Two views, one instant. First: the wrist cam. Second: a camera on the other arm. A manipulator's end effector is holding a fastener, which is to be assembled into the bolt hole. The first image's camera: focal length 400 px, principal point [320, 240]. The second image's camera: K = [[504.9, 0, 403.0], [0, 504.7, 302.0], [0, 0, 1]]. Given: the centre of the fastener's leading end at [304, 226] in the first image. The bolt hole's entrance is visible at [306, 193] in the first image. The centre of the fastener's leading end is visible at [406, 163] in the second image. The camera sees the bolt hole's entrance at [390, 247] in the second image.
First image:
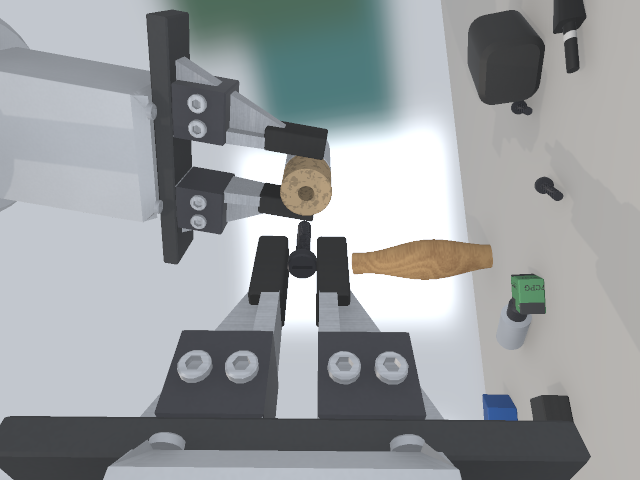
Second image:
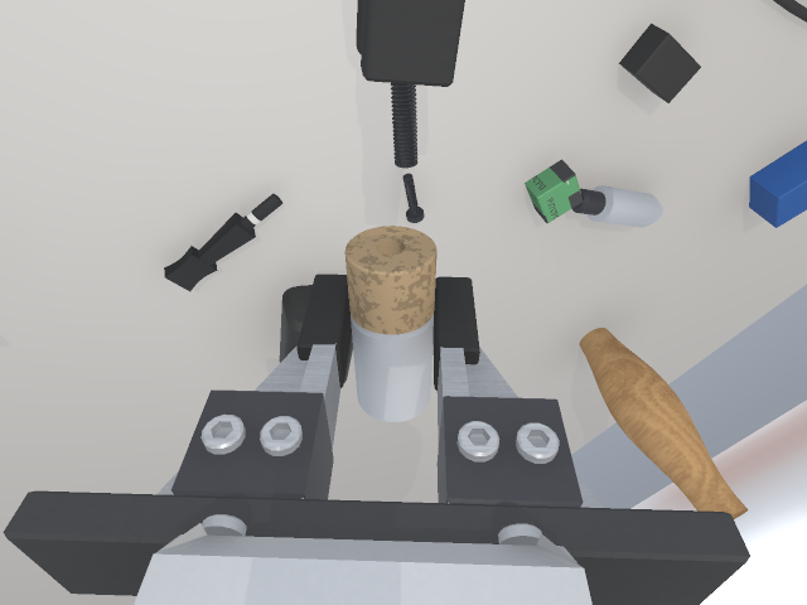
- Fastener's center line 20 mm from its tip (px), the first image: [302, 264]
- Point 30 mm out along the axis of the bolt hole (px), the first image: [302, 244]
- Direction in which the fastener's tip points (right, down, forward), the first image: [-0.01, -0.51, 0.86]
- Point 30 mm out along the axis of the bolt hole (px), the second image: [387, 74]
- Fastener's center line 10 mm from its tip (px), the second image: [403, 101]
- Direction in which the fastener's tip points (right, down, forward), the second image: [0.04, 0.79, 0.61]
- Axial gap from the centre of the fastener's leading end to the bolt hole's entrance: 16.0 mm
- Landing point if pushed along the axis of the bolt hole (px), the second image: [406, 246]
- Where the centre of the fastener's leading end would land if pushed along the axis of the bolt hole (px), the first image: [306, 201]
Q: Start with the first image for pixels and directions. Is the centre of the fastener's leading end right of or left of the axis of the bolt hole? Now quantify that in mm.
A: Right, 0.2 mm
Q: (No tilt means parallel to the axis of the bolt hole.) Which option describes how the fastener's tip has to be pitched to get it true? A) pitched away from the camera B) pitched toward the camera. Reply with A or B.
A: B
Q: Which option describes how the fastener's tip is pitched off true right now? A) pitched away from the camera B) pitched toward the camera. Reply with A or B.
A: A
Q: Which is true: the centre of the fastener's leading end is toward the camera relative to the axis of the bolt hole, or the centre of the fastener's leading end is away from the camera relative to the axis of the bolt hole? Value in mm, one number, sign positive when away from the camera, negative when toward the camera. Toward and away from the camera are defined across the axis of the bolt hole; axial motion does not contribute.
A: +2.8
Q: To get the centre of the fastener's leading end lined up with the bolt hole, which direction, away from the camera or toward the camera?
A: Toward
